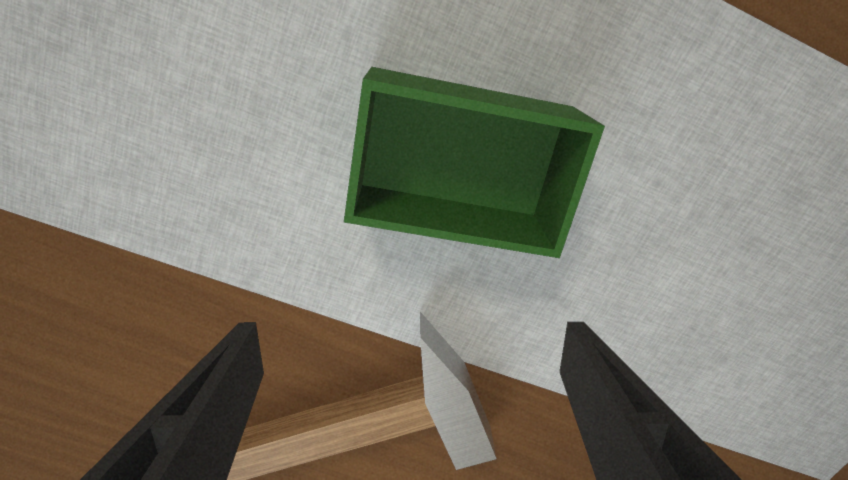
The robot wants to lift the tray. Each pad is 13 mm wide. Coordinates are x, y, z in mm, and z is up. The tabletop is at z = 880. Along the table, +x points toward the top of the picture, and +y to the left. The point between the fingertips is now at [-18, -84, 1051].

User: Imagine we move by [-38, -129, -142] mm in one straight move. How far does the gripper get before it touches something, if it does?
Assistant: All the way

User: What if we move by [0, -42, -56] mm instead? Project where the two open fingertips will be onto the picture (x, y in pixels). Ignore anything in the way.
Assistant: [449, 234] and [649, 234]

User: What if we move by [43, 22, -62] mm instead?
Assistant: [221, 85] and [443, 87]
